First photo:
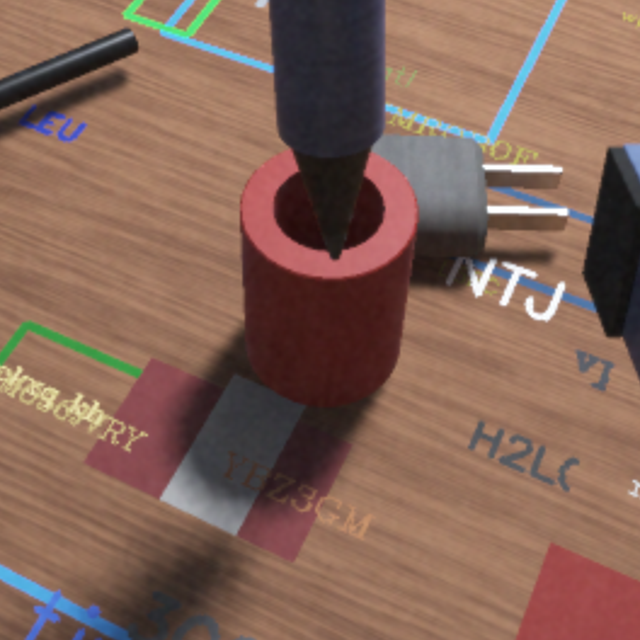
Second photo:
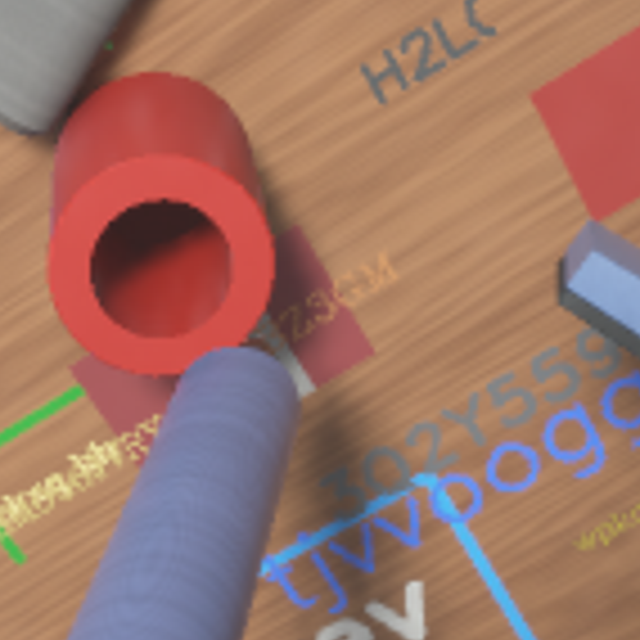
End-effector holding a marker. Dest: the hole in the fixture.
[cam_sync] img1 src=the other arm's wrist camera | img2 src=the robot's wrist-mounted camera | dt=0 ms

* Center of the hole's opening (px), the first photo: [328, 207]
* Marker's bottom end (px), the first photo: [335, 257]
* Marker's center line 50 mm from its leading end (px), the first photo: [327, 8]
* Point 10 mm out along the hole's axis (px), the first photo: [330, 172]
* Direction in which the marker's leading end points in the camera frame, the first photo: [0.07, 0.78, 0.62]
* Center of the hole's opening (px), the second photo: [161, 270]
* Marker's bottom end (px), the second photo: [261, 339]
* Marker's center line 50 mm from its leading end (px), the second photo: [216, 469]
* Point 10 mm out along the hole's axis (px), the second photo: [163, 295]
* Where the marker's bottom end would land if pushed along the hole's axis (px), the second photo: [258, 322]
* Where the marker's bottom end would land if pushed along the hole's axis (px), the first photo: [334, 278]
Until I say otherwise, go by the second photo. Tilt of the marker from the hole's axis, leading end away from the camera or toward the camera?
Away
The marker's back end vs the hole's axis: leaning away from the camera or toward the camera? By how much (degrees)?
Toward, 5°
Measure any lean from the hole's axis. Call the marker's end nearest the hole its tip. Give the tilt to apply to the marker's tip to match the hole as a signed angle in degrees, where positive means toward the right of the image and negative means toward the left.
-10°
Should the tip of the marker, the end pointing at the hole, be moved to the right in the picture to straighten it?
No
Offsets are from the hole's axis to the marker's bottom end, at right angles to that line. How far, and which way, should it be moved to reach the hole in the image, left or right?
13.2 mm left
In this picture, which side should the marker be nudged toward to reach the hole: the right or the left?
It should be nudged toward the left.
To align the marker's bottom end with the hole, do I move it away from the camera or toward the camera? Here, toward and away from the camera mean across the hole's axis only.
Toward
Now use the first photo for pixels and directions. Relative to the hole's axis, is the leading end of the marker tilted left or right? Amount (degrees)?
Right, 4°
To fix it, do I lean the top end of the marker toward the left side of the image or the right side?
Right side
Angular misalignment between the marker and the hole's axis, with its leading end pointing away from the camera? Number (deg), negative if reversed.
-11
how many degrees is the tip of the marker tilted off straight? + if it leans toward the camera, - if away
+11°
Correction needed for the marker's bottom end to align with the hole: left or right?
Left
